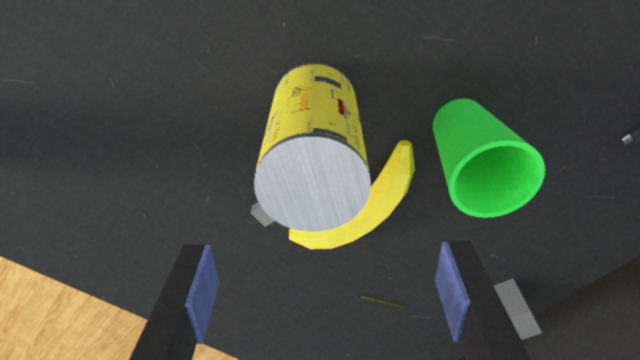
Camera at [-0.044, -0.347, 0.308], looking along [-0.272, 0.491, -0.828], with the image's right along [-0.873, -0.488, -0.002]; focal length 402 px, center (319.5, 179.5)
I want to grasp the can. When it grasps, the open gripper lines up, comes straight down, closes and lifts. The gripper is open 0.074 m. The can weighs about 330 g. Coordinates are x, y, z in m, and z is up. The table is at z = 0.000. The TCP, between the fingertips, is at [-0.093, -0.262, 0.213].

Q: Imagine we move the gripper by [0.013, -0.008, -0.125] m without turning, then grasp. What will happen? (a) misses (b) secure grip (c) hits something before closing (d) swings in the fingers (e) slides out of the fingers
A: a
